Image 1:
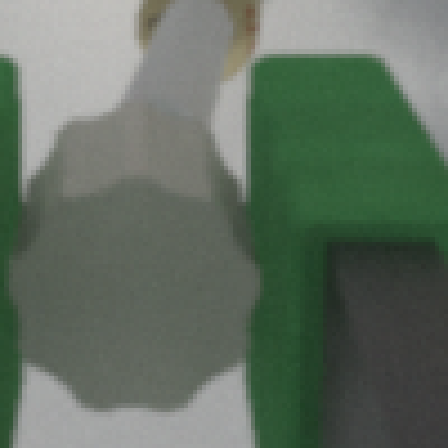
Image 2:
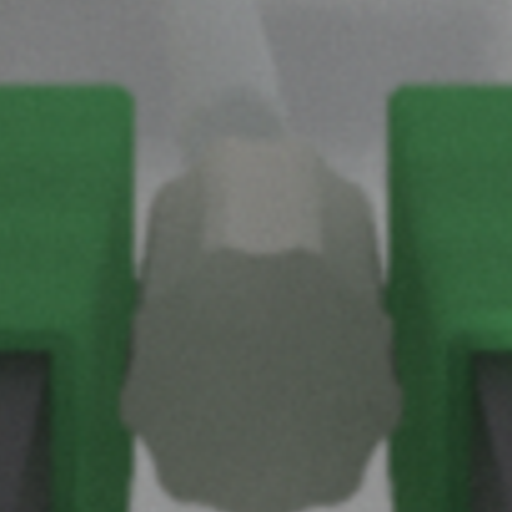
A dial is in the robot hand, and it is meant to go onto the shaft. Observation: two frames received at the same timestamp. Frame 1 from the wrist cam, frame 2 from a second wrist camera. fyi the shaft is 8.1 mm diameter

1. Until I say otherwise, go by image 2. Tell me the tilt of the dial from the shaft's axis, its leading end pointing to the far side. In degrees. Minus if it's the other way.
3.8
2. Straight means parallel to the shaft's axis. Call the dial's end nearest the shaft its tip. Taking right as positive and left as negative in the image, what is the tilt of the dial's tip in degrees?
4.7°
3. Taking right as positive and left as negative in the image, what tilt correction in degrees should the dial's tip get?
-4.7°
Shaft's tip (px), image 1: (154, 146)
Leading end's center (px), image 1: (134, 205)
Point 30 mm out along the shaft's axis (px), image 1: (115, 257)
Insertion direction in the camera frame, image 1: [0.09, -0.15, 0.98]
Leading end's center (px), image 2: (261, 254)
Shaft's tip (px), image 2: (238, 145)
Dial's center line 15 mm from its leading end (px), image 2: (261, 361)
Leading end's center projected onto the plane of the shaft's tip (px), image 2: (237, 145)
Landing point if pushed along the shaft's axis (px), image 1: (155, 146)
